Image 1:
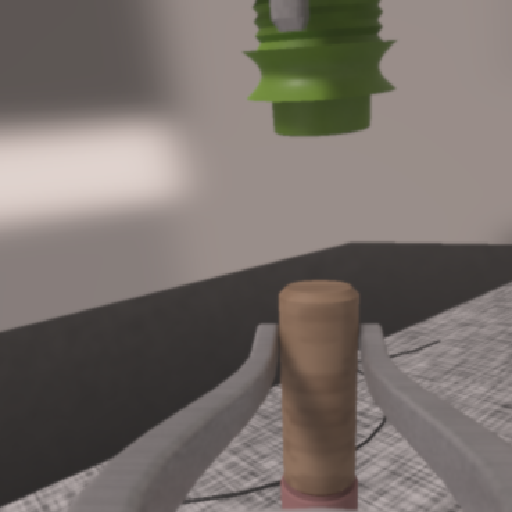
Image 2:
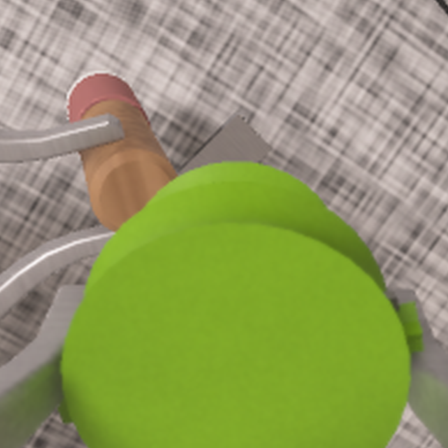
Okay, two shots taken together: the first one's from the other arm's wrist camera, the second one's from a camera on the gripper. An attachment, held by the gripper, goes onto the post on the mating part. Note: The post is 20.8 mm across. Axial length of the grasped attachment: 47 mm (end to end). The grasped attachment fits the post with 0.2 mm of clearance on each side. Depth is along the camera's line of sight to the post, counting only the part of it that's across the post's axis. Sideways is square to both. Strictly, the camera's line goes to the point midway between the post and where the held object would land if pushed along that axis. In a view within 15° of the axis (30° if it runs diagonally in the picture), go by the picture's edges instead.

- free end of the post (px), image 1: (318, 286)
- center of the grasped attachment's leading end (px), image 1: (322, 128)
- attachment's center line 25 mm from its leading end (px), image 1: (317, 15)
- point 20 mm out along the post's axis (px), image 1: (318, 206)
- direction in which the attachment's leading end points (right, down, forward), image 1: [0.07, 0.86, 0.50]
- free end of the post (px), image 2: (136, 196)
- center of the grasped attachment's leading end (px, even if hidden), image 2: (235, 246)
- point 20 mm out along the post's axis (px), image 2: (148, 227)
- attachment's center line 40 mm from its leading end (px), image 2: (234, 356)
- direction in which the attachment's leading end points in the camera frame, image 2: [0.05, -0.45, 0.89]
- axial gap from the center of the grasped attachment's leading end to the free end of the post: 3.90 cm
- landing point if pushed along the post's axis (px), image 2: (196, 183)
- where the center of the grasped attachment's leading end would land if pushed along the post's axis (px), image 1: (322, 276)
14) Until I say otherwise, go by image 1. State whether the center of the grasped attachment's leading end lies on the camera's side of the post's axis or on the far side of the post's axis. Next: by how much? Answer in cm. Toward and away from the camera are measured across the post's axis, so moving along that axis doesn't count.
far side, 1.37 cm
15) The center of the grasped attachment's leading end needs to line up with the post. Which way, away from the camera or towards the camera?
towards
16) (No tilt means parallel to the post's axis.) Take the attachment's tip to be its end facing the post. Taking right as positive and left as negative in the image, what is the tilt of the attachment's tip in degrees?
2°
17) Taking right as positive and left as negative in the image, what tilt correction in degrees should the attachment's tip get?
-2°
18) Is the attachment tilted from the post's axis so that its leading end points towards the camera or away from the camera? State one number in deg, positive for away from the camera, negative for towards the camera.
13
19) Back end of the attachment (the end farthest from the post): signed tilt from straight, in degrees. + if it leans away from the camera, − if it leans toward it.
-13°
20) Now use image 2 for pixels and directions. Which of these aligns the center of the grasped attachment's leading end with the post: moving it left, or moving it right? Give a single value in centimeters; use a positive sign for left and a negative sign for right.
1.33
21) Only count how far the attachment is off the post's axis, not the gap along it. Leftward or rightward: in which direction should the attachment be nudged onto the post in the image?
Leftward
